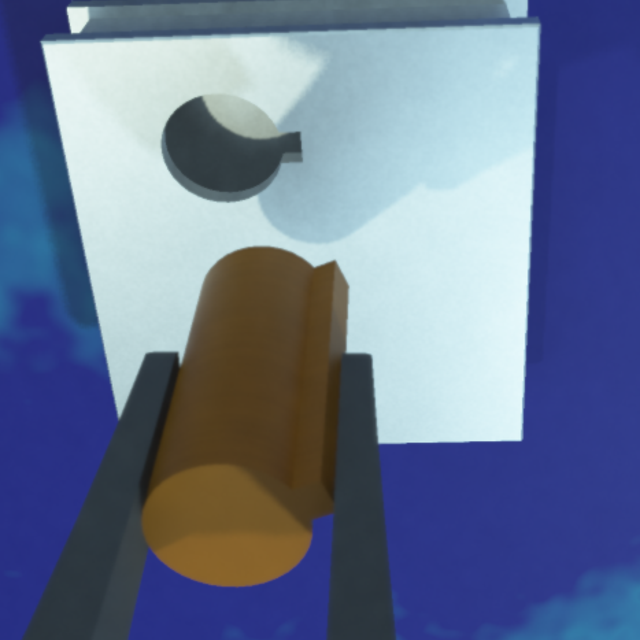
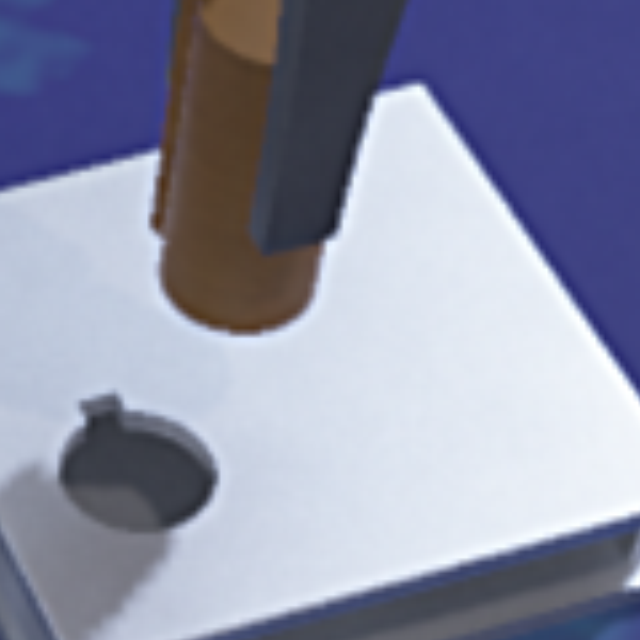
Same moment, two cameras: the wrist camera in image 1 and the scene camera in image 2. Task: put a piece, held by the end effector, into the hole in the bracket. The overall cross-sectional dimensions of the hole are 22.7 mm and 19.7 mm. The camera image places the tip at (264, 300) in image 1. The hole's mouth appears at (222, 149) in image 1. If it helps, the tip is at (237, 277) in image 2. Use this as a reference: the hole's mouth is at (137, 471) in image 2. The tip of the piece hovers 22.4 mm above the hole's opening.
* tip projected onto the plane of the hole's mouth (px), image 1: (277, 223)

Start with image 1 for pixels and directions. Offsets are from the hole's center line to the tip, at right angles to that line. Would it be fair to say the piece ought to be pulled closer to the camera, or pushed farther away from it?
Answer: pulled

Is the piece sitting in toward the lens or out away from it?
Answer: out
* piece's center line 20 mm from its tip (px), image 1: (250, 387)
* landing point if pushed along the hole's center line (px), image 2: (215, 397)

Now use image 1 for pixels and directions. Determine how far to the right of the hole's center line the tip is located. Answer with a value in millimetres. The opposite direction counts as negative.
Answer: 11.5

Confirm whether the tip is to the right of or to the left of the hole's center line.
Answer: right
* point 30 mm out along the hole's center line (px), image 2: (163, 308)
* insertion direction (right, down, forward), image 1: [0.02, -0.49, 0.87]

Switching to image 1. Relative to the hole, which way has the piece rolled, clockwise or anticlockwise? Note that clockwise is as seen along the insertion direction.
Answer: anticlockwise

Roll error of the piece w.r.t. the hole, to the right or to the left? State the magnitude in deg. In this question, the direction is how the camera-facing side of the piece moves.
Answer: 21 deg left
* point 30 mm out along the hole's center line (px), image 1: (193, 248)
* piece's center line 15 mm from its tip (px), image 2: (252, 190)
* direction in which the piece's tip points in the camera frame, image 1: [0.02, -0.49, 0.87]
